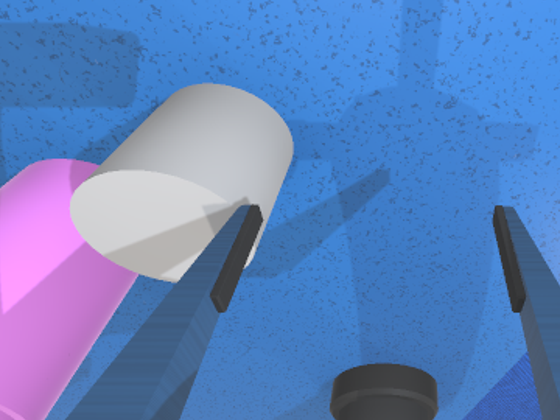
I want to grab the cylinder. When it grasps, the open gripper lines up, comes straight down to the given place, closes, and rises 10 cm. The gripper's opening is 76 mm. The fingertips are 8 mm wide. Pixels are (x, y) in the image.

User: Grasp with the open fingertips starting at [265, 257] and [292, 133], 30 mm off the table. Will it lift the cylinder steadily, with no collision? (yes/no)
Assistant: no
